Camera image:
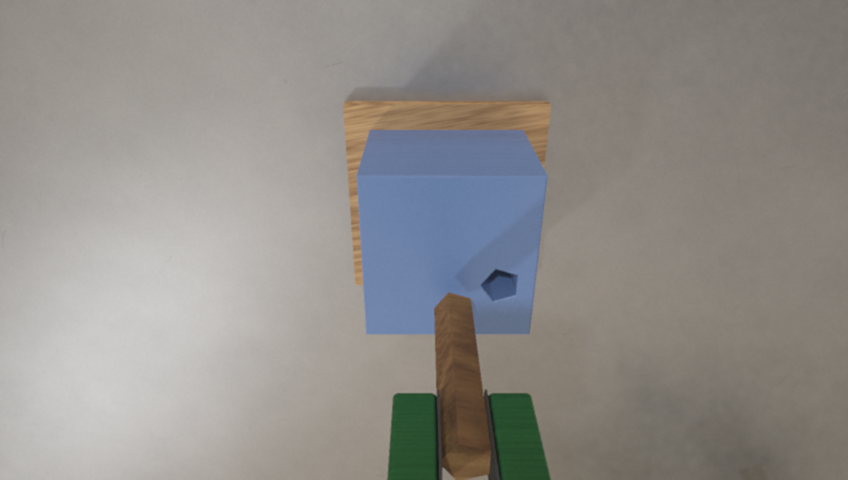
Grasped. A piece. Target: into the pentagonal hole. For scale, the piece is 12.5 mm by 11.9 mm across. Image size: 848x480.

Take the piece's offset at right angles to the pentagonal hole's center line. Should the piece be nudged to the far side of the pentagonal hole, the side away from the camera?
No
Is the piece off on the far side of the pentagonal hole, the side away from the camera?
Yes
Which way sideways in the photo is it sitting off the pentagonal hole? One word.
left
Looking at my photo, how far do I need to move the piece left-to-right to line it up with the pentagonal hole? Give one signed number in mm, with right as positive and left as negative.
+16 mm
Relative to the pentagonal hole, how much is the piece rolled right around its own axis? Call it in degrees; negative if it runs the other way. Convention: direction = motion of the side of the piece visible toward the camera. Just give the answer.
0
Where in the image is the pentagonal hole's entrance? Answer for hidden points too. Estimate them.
(500, 285)
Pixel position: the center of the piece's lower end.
(454, 308)
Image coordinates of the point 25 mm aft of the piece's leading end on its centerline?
(458, 358)
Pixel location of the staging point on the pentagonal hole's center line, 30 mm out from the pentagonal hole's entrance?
(513, 342)
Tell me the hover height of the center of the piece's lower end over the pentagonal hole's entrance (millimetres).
8 mm
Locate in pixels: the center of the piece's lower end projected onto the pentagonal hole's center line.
(503, 299)
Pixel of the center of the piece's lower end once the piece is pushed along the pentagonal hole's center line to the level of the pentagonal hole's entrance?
(453, 294)
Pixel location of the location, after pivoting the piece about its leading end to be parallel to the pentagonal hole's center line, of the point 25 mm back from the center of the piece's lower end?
(458, 358)
